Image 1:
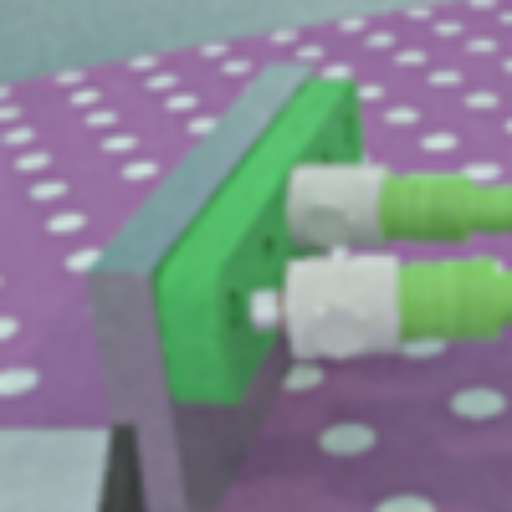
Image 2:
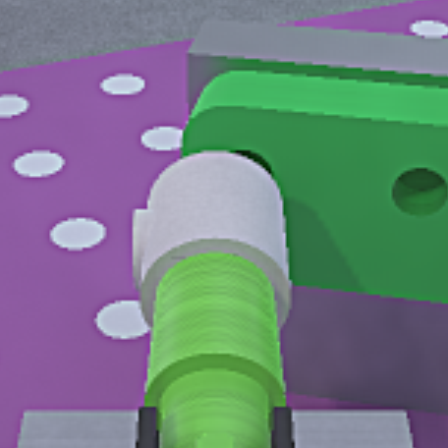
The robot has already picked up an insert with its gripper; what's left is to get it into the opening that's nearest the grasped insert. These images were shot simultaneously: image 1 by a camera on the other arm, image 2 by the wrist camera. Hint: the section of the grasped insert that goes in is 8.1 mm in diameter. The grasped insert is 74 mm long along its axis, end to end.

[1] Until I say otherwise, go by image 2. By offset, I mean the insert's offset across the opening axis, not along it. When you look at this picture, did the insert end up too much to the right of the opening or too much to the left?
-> left
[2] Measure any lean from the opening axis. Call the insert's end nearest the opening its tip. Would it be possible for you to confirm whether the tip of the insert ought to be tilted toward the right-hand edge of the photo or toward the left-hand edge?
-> It ought to be tilted toward the right-hand edge.
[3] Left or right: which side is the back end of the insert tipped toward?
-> Right
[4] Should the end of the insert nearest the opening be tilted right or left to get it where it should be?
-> right
